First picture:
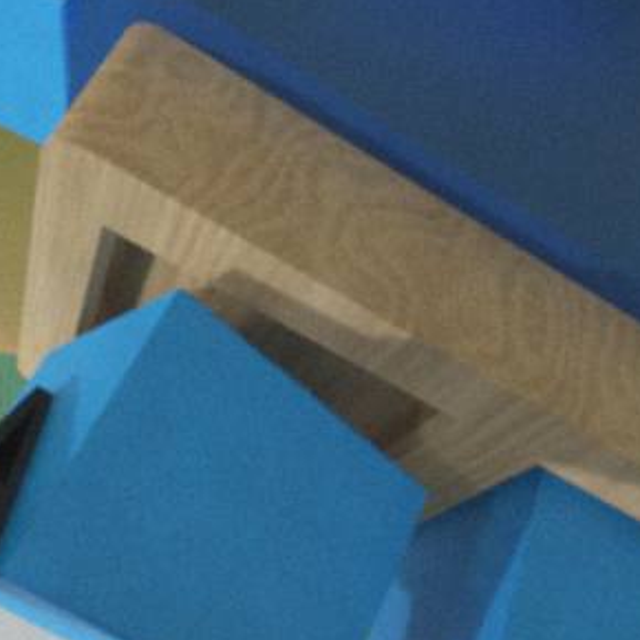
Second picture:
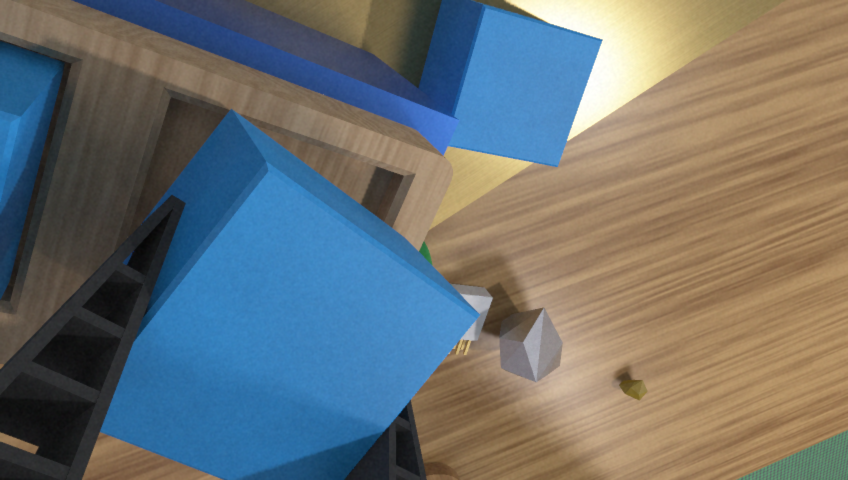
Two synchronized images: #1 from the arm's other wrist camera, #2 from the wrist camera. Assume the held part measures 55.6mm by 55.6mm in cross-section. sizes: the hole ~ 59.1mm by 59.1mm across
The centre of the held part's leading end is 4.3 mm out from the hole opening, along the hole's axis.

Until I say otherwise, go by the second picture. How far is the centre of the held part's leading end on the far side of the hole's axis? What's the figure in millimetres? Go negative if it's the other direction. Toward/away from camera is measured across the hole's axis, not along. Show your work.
The second picture: leading end at [255, 265], hole at [257, 248]
The first picture: leading end at [230, 414], hole at [235, 400]
Let g be the gap along the axis, d the offset away from the second picture's camera, and s the offset to the right in the second picture
s ≈ -1.3 mm
In the second picture it looks 3.9 mm out along the axis: 0.44 g + 0.9 d + 0.01 s = 3.9
In the first picture it looks 2.6 mm out along the axis: 0.9 g - 0.41 d + 0.17 s = 2.6
Solving: g = 4.2 mm, d = 2.3 mm
Answer: 2.3
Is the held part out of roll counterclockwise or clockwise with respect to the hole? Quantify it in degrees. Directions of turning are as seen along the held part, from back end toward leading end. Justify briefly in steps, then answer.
Across its leading end, its midline runs from [189, 348] to [322, 180]
Matched to the hole, that would run from [222, 358] to [290, 165]
So it's rolled about 19° clockwise
Answer: clockwise, 19°
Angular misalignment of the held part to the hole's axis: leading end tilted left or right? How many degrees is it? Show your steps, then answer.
Leading end at [255, 265]
30 mm back along its center line: [278, 322]
If it were straight, that would be at [267, 331]
The difference has a component of 12.3 px right
At about 4.93 px/mm, that's 12.3 / 4.93 = 2.5 mm
Its back end leans asin(2.5 / 30) = 5° that way, so its leading end points left
Answer: left, 5°
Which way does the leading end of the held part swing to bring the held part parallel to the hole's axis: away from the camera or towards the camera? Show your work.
Leading end at [255, 265]
30 mm back along its center line: [278, 322]
If it were straight, that would be at [267, 331]
The difference has a component of 5.4 px towards the camera
At about 4.03 px/mm, that's 5.4 / 4.03 = 1.3 mm
Its back end leans asin(1.3 / 30) = 2° that way, so its leading end points away from the camera
Answer: towards
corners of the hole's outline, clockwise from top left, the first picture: [112, 238], [441, 418], [315, 507], [72, 386]
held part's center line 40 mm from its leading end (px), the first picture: [121, 612]
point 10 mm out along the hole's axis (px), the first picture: [214, 444]
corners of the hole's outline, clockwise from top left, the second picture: [170, 99], [406, 178], [324, 364], [101, 323]
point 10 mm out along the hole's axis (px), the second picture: [261, 267]
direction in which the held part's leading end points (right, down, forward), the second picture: [-0.38, -0.37, 0.85]
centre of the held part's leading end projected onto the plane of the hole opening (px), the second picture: [253, 257]
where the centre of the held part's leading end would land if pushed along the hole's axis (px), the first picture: [239, 395]
